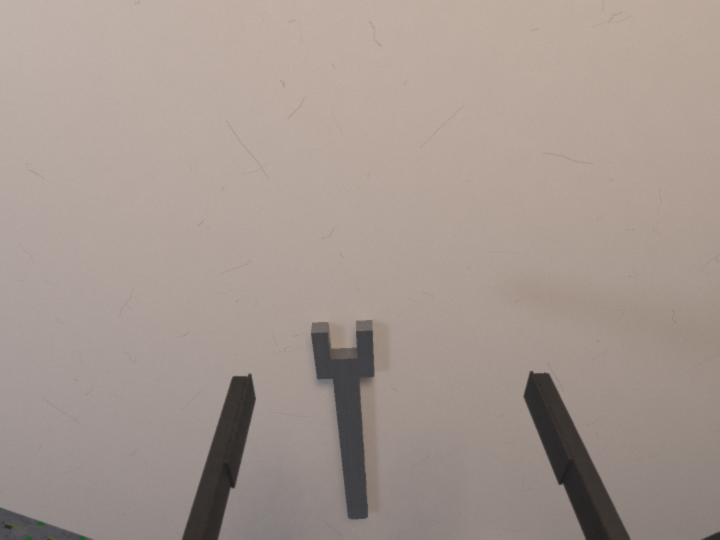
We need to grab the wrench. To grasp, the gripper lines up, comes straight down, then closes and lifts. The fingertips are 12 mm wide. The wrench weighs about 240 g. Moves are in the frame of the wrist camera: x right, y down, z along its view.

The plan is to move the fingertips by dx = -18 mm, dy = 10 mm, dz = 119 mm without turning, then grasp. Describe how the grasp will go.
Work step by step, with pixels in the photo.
Open fingertips: [270, 351] and [421, 349]
Their height above the table: 5 mm
Way in: clear.
The fingers overlap it by 5 mm from their tips.
Width at the pads: 34 mm
Once gripped, the pads press on it head-on.
Weight: about 240 g
Center of mass: [350, 426], 66 mm horizontally from the middle of where it's gripped
The pads can hold that.
Answer: It's held firmly, and lifts cleanly.

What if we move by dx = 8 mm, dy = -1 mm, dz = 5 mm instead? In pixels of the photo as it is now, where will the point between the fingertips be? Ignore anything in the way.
[412, 378]

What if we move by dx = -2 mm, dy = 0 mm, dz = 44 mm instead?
[379, 359]

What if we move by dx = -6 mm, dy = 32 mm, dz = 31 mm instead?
[368, 446]

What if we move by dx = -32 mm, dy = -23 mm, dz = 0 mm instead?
[290, 314]
